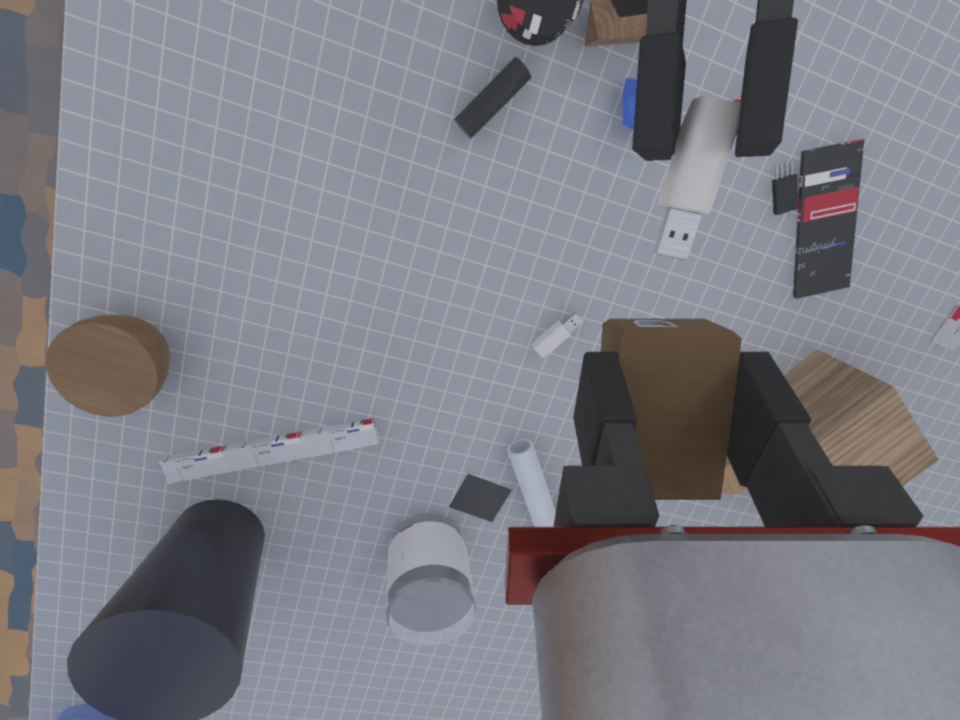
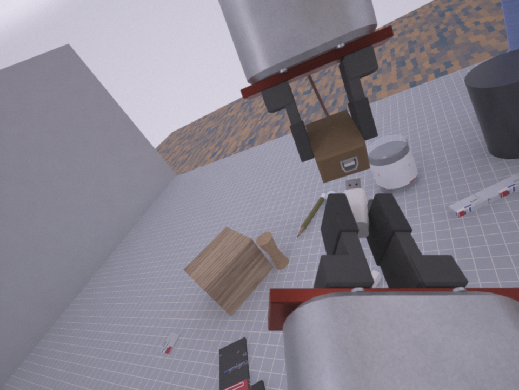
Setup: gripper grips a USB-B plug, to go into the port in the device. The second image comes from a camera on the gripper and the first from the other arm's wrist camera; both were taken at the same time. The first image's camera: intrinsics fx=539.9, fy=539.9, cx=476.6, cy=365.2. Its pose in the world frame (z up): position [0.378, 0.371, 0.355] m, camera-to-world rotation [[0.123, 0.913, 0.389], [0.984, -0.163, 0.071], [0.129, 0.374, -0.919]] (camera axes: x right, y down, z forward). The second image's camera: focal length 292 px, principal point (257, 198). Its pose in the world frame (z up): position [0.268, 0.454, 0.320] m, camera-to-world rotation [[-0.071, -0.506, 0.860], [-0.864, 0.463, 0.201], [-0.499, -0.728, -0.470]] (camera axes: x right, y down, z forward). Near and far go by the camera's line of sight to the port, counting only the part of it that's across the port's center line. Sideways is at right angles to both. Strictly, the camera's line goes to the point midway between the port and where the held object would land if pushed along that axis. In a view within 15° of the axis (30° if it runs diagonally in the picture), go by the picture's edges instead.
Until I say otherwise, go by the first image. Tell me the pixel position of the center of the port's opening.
(653, 323)

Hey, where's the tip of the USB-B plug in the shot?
(667, 255)

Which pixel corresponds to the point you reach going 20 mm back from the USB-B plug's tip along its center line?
(692, 177)

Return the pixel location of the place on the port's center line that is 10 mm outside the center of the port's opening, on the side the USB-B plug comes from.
(656, 287)

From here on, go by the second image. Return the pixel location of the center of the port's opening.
(349, 164)

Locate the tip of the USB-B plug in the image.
(353, 183)

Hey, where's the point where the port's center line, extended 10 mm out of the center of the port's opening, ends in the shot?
(354, 174)

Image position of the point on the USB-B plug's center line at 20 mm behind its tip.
(355, 206)

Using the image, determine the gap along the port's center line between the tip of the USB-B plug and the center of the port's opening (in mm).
18.4

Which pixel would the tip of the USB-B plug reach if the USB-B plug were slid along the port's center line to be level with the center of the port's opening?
(346, 166)

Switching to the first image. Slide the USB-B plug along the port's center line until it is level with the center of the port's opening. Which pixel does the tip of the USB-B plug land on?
(661, 323)

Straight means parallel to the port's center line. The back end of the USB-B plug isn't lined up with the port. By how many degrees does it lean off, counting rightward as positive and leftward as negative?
+12°

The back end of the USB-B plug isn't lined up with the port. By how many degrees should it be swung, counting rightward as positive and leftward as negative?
-12°

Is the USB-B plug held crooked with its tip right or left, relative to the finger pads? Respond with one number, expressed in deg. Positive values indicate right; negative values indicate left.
-12

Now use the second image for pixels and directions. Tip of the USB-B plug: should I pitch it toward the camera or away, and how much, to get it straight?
Toward, 6°

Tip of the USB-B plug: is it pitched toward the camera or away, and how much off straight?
Away, 6°

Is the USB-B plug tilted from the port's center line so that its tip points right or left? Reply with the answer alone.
Right

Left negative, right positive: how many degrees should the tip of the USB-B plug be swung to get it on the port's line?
-11°
